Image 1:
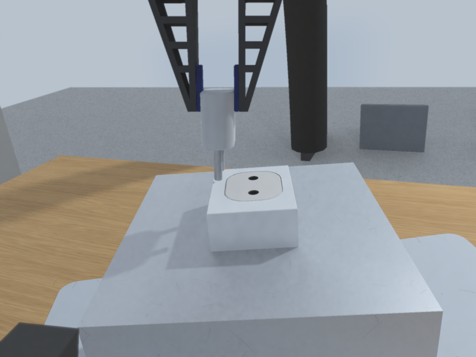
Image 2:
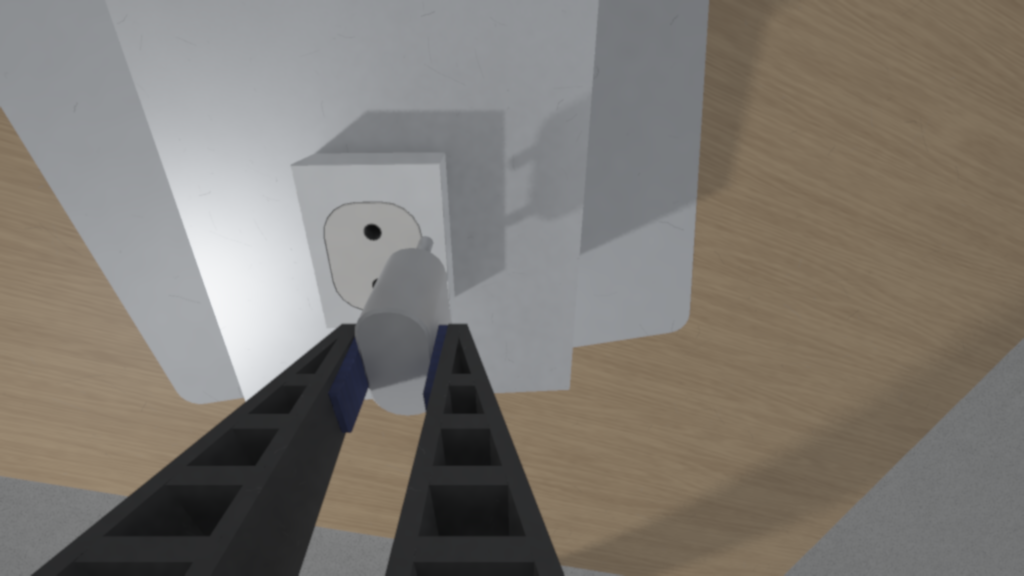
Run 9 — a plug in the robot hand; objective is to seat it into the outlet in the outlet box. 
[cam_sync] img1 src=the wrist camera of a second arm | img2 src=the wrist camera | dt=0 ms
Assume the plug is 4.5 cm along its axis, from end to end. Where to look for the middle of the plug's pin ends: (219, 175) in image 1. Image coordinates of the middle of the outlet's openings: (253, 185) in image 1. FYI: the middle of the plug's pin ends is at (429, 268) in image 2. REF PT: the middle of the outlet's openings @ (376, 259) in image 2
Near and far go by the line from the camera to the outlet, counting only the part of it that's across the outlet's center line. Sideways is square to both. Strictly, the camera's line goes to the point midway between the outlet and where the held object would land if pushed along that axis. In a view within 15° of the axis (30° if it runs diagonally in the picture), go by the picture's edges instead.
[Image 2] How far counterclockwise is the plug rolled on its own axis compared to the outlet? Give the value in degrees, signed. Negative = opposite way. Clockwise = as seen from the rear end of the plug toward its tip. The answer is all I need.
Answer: 0.4
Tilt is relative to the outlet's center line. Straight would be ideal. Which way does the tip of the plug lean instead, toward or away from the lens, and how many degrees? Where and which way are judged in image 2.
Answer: Toward the lens, 8.6°
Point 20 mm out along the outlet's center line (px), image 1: (250, 150)
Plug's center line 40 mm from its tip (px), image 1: (218, 100)
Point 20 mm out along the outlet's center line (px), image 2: (362, 285)
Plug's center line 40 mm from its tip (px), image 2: (403, 353)
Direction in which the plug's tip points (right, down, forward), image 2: [0.00, -0.56, 0.83]
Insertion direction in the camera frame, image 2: [-0.07, -0.44, 0.89]
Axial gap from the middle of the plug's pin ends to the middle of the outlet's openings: 7 mm
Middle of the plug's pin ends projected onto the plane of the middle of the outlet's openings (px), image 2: (431, 260)
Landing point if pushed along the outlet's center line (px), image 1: (220, 186)
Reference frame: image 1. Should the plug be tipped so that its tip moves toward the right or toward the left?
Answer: Its tip should move toward the right.
